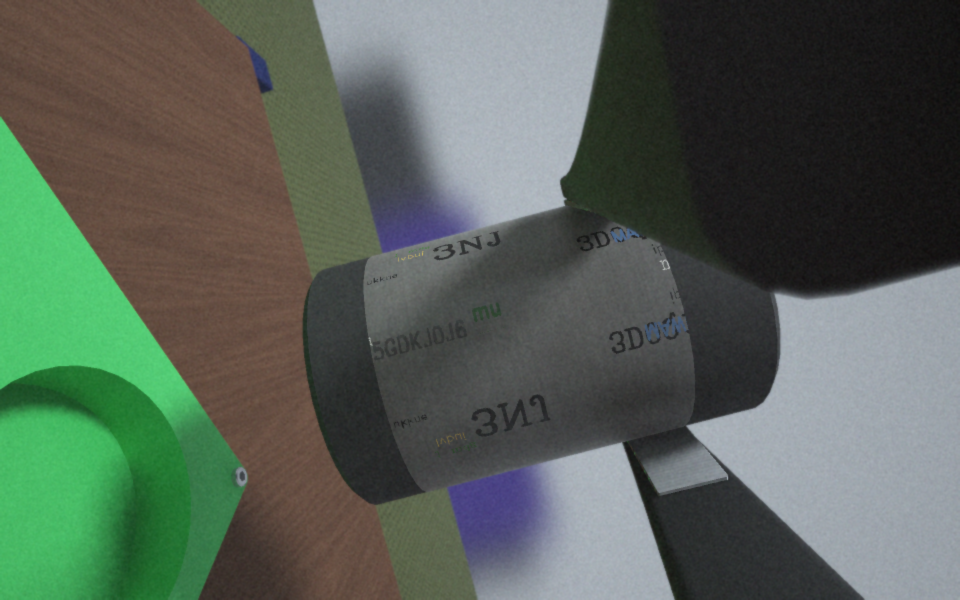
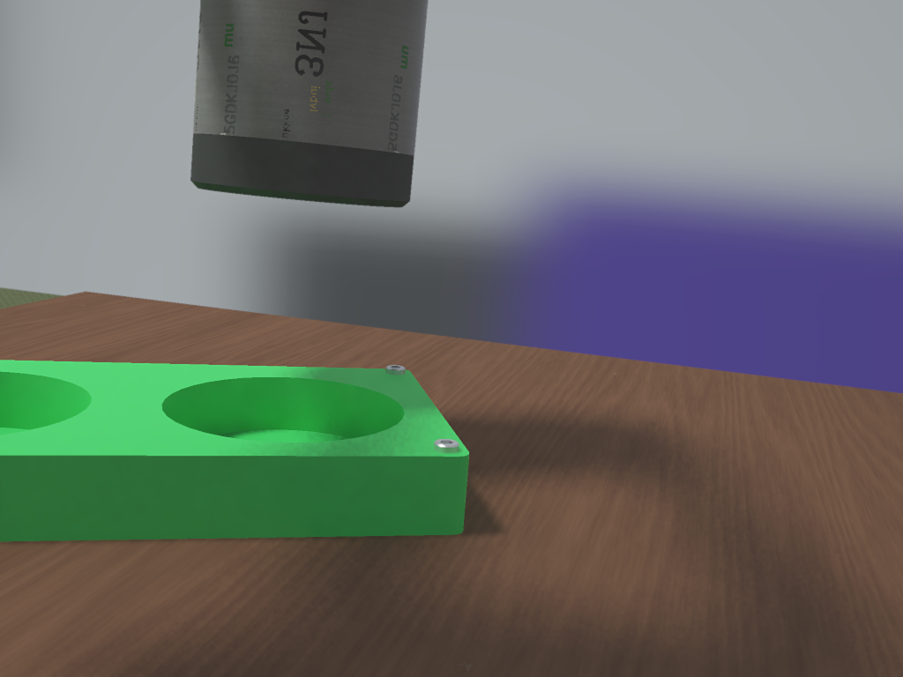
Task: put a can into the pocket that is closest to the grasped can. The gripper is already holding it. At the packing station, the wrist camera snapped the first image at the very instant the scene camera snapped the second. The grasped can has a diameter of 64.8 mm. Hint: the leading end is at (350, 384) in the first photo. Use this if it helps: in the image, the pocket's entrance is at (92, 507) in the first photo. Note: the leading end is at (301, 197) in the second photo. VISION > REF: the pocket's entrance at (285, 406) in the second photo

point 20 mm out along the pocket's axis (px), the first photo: (173, 486)

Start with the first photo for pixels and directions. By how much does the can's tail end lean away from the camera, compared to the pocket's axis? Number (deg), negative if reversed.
2.8
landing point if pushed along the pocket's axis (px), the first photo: (159, 435)
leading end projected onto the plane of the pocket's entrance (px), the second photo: (293, 381)
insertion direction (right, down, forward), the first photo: [-0.96, 0.26, 0.06]
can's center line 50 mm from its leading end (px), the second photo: (314, 25)
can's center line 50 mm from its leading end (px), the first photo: (526, 339)
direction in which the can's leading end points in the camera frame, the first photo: [-0.97, 0.25, 0.01]
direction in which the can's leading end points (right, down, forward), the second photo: [-0.10, 0.98, 0.15]

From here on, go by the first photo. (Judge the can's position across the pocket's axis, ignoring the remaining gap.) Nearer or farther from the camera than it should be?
farther
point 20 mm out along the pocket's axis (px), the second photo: (288, 336)
